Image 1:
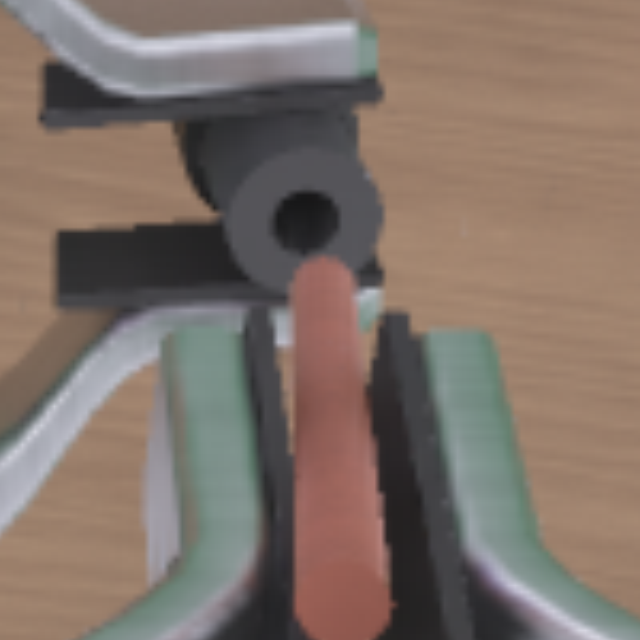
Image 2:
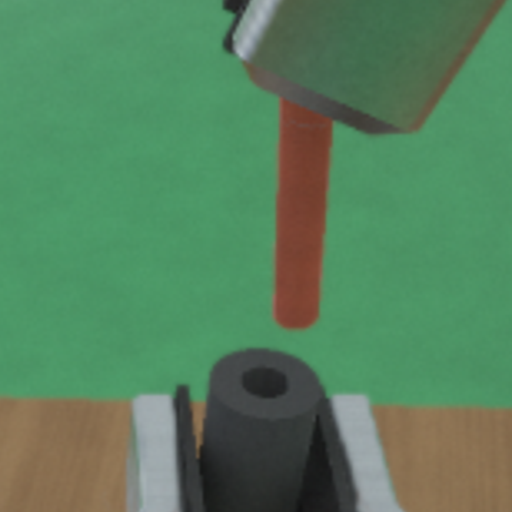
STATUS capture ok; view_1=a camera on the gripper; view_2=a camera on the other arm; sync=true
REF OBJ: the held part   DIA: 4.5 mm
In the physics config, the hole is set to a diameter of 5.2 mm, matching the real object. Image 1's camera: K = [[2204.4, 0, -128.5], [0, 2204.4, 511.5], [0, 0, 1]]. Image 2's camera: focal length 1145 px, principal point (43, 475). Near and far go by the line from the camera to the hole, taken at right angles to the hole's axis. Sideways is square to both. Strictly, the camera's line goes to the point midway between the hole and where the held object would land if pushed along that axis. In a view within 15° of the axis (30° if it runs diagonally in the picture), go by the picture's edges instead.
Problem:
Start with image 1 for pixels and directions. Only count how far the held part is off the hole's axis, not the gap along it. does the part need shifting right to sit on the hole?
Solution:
yes
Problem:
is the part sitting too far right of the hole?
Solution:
no
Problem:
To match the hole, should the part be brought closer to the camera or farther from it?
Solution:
Closer
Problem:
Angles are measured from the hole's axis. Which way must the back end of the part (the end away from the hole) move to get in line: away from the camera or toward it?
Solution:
Away from the camera
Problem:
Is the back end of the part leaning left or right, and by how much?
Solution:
Left, 5°
